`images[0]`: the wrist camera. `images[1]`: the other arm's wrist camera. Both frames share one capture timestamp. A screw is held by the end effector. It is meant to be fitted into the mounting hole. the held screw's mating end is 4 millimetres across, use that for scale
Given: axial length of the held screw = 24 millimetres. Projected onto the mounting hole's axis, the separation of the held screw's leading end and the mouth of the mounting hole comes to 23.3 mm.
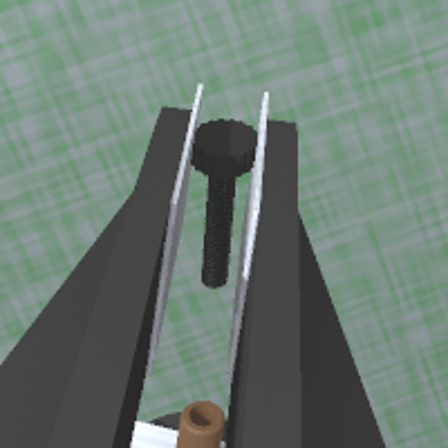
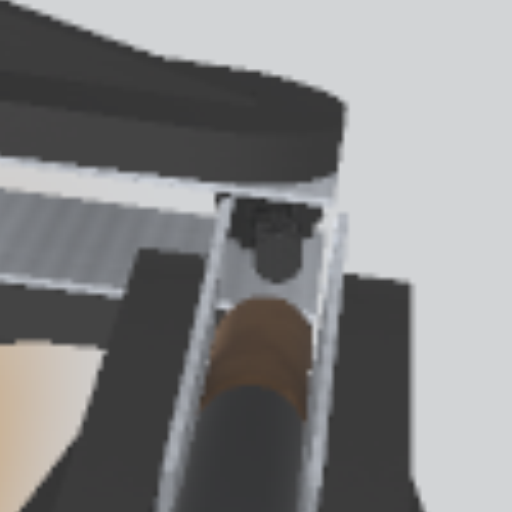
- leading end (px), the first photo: [214, 279]
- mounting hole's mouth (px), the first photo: [203, 415]
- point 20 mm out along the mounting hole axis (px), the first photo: [221, 300]
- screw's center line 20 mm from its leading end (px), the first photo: [223, 162]
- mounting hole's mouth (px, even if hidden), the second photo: [263, 342]
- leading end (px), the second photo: [278, 259]
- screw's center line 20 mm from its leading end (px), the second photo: [271, 202]
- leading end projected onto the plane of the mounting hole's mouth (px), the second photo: [261, 364]
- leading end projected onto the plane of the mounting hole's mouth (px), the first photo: [193, 414]
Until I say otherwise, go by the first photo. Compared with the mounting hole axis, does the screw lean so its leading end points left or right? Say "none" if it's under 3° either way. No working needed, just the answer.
right
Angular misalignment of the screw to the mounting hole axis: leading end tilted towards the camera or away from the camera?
away
